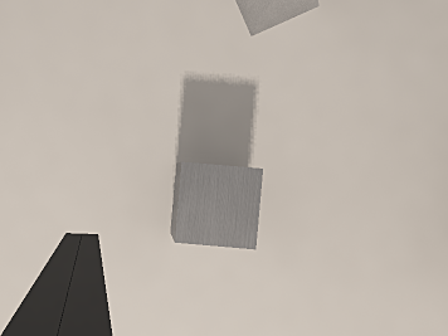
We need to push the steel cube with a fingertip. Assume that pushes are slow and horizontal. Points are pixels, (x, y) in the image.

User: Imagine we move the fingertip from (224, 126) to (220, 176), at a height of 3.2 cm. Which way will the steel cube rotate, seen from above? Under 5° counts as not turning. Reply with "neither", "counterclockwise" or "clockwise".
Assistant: neither
